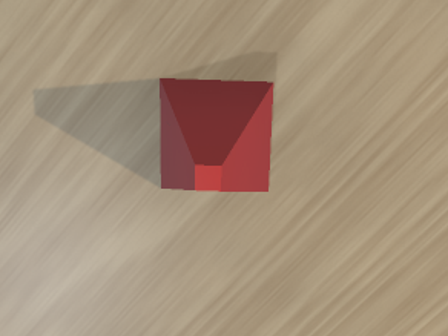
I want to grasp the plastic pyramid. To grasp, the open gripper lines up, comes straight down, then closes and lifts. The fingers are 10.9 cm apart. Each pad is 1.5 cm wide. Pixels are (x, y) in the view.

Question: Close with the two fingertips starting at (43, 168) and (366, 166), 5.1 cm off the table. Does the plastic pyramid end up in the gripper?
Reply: Yes
